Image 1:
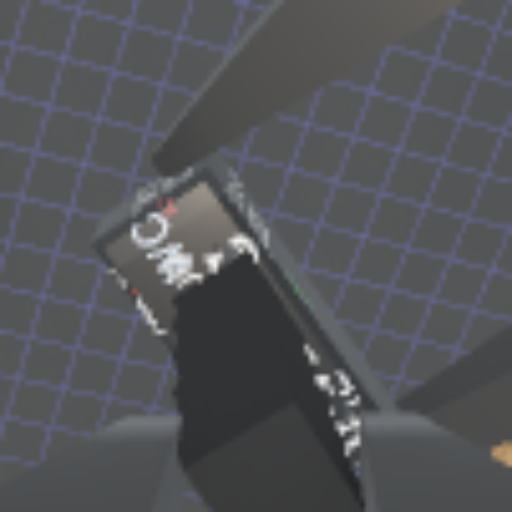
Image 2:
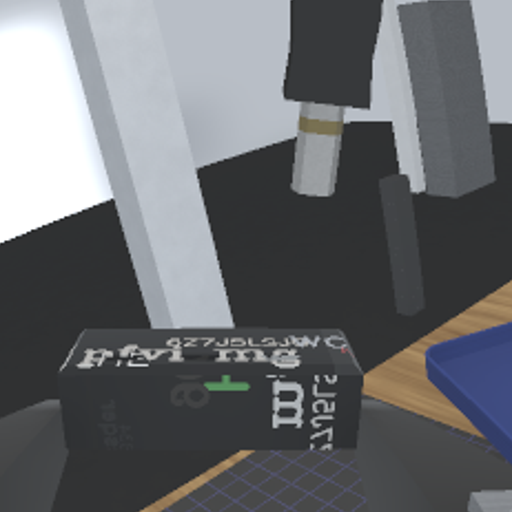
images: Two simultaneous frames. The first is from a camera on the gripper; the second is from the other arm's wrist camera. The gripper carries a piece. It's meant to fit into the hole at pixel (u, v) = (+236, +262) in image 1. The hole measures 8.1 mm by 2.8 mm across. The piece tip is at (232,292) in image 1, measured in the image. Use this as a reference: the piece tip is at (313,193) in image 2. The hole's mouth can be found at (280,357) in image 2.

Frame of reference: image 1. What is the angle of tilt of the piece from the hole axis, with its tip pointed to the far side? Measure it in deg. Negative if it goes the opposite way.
8
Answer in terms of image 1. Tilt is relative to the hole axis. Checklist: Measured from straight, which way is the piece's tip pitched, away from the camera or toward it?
The tip is pitched 8° away from the camera.
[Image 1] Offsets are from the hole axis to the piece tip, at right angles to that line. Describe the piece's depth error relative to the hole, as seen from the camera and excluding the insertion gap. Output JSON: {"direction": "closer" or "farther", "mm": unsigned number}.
{"direction": "closer", "mm": 6.0}
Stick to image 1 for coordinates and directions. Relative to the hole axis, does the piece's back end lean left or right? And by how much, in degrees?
4 deg right
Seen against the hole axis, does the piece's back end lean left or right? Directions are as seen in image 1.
Right
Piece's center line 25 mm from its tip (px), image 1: (241,330)
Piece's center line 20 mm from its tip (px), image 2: (326,84)
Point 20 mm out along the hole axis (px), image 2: (284,260)
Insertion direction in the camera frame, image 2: [0.00, 0.90, 0.43]
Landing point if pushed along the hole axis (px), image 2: (305,365)
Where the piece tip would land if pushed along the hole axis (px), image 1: (240,227)
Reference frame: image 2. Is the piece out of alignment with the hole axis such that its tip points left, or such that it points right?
Left
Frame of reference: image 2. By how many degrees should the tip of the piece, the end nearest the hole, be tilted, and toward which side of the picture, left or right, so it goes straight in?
5° to the right
